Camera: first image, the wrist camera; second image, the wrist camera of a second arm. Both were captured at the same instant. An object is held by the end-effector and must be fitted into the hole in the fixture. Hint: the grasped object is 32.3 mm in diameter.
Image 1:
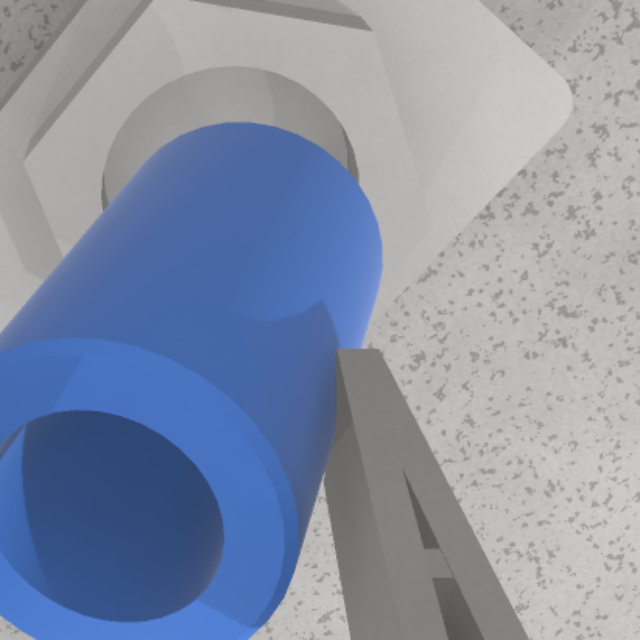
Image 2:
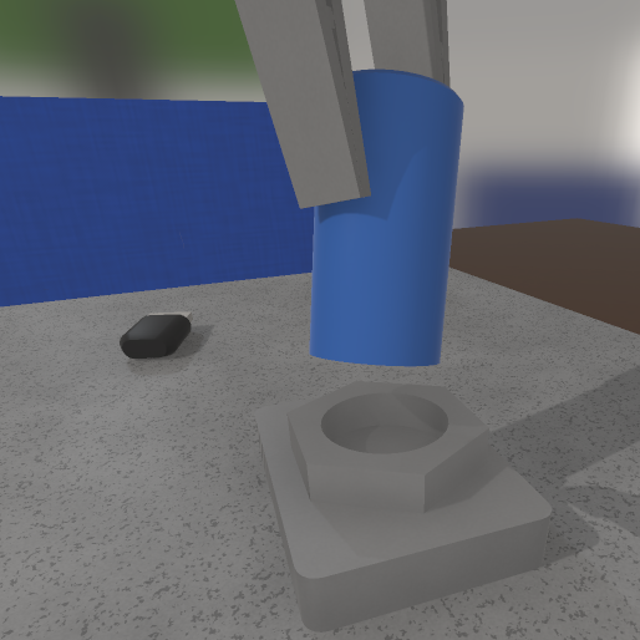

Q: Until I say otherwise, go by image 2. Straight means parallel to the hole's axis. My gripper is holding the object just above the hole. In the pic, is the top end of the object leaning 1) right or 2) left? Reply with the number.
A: 1

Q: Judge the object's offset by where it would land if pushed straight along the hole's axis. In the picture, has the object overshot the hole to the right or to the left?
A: It has overshot to the left.

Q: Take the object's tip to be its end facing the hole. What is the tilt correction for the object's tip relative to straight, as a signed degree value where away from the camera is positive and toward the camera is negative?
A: +15°

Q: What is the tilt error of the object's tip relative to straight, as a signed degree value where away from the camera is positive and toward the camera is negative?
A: -15°
